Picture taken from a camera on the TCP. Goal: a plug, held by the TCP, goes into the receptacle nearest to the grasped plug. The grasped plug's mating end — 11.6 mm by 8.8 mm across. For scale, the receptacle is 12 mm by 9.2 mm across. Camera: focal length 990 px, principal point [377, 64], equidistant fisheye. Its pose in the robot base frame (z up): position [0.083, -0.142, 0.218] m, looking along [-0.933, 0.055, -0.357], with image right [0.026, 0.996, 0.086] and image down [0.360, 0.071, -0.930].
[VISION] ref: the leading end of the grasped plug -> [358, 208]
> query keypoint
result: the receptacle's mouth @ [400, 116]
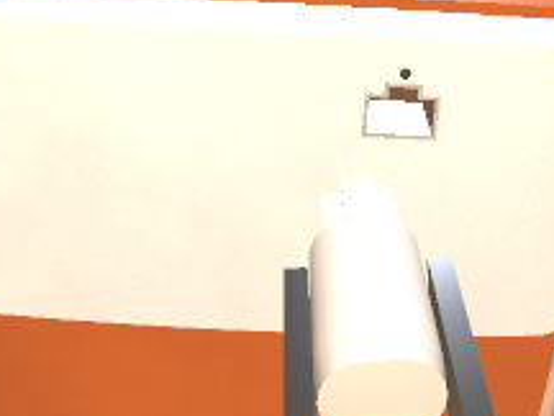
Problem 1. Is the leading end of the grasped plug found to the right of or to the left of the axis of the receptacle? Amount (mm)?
Left, 10 mm

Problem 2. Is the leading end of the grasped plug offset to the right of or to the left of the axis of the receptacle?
Left

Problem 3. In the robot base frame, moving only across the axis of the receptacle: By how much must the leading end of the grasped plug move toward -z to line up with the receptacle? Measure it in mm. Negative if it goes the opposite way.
-7

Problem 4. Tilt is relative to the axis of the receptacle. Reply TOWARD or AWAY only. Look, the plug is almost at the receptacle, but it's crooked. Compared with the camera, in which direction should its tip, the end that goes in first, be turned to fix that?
TOWARD

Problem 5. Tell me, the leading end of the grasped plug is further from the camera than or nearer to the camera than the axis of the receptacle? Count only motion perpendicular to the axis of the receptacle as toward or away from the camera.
Further

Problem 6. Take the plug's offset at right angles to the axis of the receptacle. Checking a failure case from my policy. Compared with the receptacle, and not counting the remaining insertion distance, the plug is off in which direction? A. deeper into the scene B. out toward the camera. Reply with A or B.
A

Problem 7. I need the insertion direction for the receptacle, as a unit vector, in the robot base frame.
[-1.00, -0.06, 0.00]

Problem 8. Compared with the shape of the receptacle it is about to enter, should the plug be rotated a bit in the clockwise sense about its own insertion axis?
Yes

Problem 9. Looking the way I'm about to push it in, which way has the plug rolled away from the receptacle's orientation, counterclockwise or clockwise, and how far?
Counterclockwise, 7°.

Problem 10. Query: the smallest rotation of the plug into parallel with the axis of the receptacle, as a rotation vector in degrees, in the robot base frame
[0, 2, 0]

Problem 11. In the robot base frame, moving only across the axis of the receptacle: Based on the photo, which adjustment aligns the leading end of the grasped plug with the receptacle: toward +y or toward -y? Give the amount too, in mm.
+y, 9 mm

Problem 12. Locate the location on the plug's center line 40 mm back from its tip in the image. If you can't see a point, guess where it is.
[376, 352]

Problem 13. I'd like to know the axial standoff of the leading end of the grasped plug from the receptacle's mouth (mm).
21 mm

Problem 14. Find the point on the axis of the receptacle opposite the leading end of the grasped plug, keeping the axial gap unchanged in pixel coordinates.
[414, 170]

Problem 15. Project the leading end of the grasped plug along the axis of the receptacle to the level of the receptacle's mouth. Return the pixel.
[350, 151]
